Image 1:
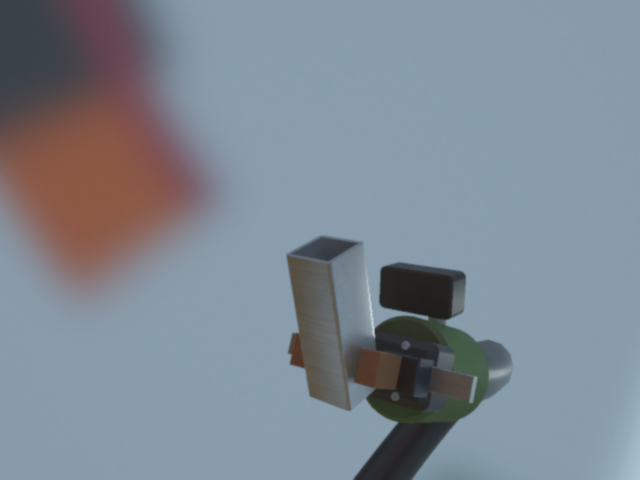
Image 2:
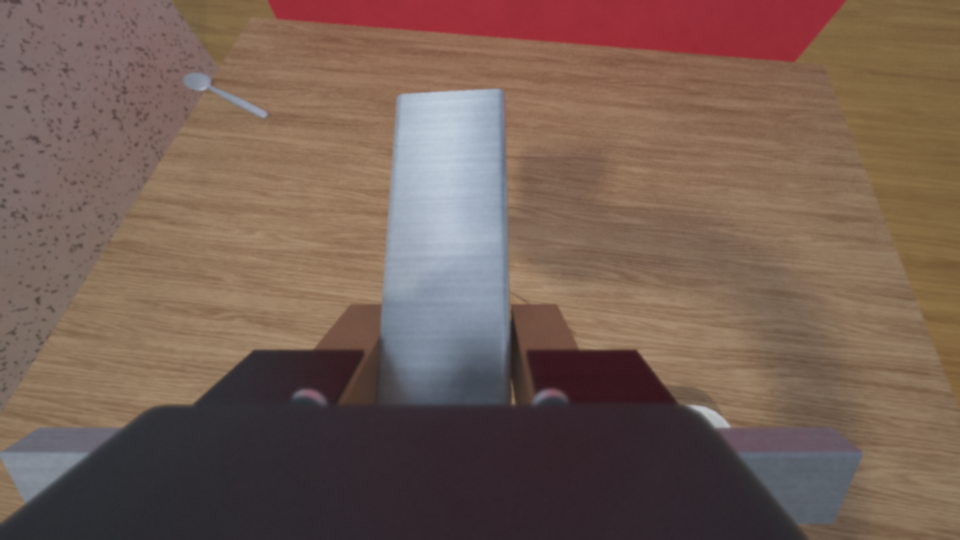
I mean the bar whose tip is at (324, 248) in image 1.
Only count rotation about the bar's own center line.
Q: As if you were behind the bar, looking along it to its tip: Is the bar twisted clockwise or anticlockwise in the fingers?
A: anticlockwise

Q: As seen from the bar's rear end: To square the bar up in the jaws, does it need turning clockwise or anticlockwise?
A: clockwise
